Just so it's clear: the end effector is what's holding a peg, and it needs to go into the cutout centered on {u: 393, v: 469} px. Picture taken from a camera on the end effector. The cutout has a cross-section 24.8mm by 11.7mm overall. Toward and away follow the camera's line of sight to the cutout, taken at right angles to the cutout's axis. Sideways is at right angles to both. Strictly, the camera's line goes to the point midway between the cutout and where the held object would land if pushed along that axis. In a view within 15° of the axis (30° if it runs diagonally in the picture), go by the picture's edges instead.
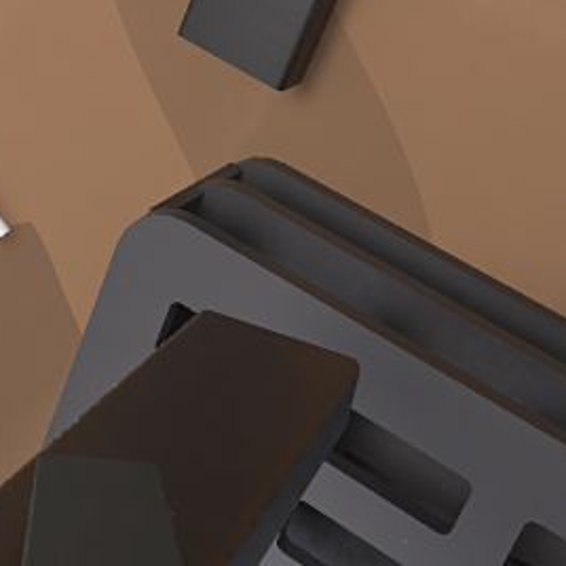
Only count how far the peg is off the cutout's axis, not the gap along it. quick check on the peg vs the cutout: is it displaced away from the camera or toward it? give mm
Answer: toward the camera, 21.1 mm

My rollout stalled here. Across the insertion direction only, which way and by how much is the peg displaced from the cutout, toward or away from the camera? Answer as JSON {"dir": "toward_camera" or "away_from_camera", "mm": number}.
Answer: {"dir": "toward_camera", "mm": 21.1}

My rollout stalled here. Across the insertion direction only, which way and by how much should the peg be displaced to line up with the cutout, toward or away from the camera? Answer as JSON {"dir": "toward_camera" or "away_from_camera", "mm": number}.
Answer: {"dir": "away_from_camera", "mm": 21.1}

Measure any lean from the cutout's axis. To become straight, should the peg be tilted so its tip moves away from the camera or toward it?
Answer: It should be tilted so its tip moves toward the camera.

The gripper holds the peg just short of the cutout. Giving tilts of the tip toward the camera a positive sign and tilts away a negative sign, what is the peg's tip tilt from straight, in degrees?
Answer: -10°

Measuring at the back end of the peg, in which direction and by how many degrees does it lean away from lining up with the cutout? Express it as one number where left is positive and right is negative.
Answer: -4°

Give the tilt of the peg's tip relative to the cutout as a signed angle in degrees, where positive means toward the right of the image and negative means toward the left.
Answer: -4°

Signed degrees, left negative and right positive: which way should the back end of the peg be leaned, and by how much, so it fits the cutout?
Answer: -4°

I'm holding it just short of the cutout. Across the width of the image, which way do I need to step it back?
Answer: To the right.

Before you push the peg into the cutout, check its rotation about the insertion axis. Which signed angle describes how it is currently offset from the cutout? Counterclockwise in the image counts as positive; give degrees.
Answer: +11°
